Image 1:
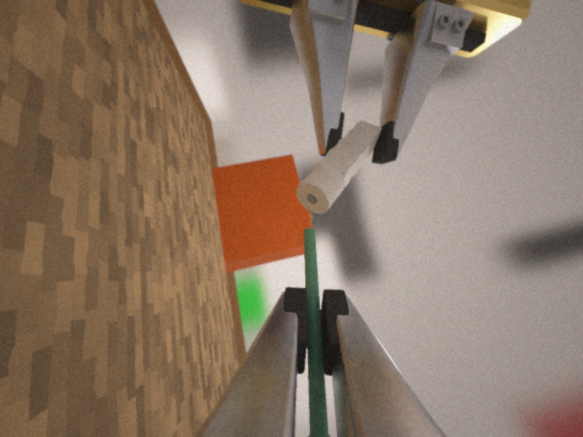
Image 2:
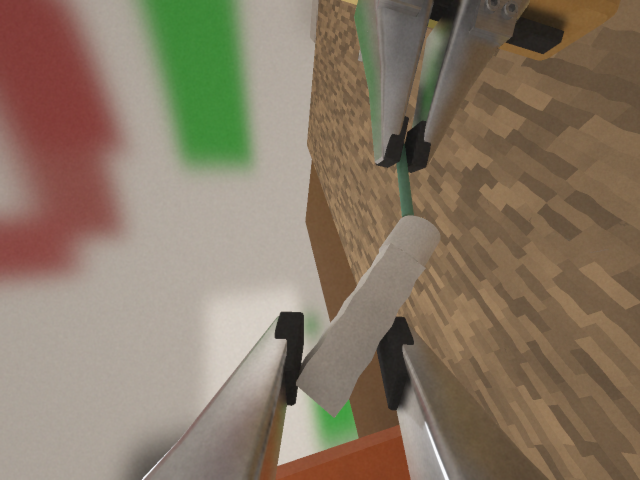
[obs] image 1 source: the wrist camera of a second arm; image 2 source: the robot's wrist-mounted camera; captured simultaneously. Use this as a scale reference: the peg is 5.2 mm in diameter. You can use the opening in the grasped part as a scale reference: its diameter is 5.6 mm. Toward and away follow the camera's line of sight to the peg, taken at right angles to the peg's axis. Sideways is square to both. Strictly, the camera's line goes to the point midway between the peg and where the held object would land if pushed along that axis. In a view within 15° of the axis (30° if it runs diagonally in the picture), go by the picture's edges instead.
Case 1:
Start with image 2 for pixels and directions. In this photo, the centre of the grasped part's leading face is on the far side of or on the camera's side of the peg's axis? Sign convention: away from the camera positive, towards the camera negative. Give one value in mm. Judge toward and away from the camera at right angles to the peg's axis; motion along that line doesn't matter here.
-7.5

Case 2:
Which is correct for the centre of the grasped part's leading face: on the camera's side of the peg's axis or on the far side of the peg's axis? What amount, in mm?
7.5 mm to the camera's side

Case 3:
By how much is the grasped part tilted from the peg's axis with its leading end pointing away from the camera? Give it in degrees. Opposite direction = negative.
+16
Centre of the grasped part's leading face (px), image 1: (311, 199)
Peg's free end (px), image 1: (309, 230)
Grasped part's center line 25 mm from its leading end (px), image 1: (337, 170)
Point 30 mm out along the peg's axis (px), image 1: (307, 181)
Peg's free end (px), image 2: (407, 216)
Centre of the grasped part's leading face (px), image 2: (418, 230)
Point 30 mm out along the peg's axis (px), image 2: (415, 282)
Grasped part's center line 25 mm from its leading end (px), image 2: (386, 280)
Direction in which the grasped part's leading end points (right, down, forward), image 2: [0.60, -0.73, 0.34]
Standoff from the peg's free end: 11.4 mm
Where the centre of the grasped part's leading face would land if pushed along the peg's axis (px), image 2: (415, 206)
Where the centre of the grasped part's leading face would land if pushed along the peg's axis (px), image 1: (313, 220)

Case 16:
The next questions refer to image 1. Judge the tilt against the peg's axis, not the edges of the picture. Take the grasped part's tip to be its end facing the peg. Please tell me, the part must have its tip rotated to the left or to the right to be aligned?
To the right.

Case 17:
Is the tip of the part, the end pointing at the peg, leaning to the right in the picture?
No
